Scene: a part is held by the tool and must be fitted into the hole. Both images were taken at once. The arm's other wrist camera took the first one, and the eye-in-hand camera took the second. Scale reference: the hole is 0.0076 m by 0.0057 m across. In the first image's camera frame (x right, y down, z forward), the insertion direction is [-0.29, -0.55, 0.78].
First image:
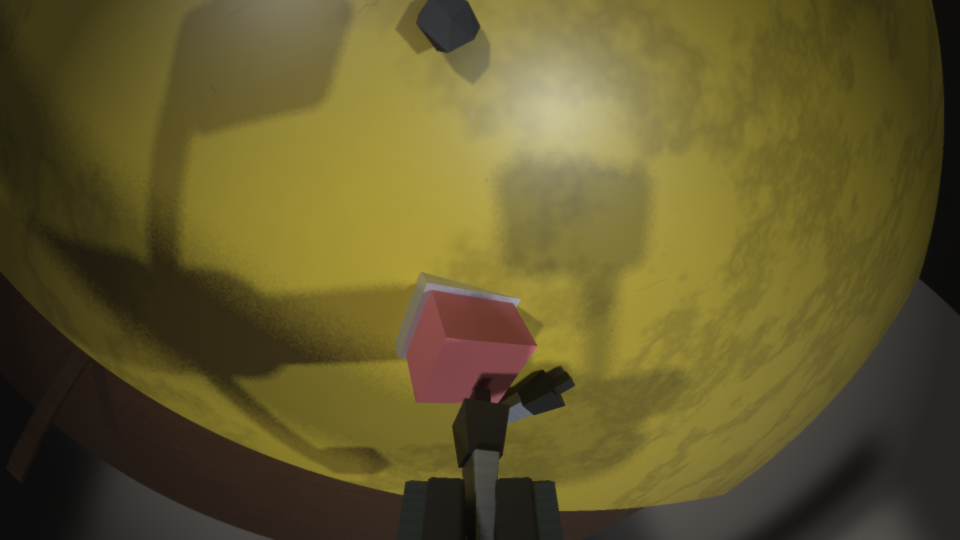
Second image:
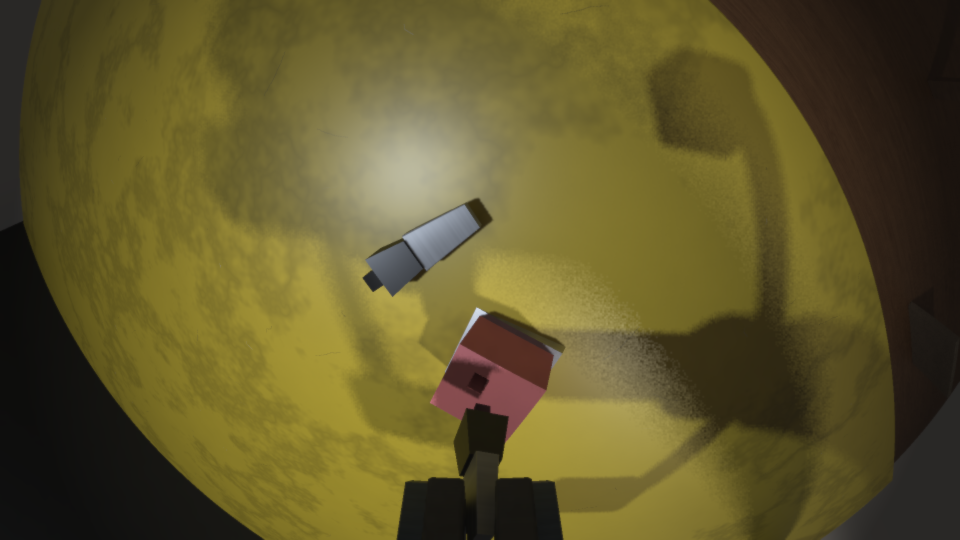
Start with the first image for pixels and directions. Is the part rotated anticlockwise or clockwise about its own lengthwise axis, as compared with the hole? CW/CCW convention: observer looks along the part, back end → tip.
anticlockwise
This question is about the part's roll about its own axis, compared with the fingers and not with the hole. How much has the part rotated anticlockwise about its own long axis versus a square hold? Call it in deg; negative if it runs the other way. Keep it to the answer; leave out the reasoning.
-16
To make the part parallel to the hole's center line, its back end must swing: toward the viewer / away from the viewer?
away
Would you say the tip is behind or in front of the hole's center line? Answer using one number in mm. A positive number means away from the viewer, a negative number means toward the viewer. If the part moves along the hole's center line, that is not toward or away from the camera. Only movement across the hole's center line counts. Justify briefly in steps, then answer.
The first image: tip at [479, 393], hole at [482, 384]
The second image: tip at [480, 411], hole at [477, 383]
Let g be the gap along the axis, d the offset away from the first image's camera, and s the offset to the right in the first image
s ≈ -1.8 mm
In the first image it looks 2.4 mm out along the axis: 0.83 g + 0.56 d = 2.4
In the second image it looks 8.5 mm out along the axis: 0.65 g - 0.64 d + 0.42 s = 8.5
Solving: g = 7.5 mm, d = -6.8 mm
So: -6.8
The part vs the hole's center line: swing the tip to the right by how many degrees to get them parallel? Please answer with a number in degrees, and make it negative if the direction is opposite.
-16
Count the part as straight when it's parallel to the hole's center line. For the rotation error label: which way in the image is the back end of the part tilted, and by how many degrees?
Left, 16°
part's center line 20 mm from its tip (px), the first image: [479, 445]
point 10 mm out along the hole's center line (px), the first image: [490, 406]
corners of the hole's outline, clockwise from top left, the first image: [479, 378], [493, 378], [484, 391], [471, 391]
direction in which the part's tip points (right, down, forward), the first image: [0.00, -0.55, 0.84]
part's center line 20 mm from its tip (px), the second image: [480, 453]
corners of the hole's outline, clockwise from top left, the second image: [475, 373], [488, 380], [480, 394], [467, 386]
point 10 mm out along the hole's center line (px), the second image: [469, 400]
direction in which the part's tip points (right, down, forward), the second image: [0.00, -0.34, 0.94]
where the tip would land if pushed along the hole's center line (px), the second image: [486, 398]
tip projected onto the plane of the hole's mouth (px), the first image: [473, 376]
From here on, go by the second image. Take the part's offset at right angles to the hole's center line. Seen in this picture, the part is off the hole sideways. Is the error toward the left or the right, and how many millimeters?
Toward the right, 5.1 mm
